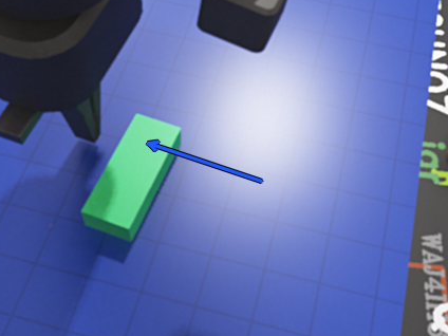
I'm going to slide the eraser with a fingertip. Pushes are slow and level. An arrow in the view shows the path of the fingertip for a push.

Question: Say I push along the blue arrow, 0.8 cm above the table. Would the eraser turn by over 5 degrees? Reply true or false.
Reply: true
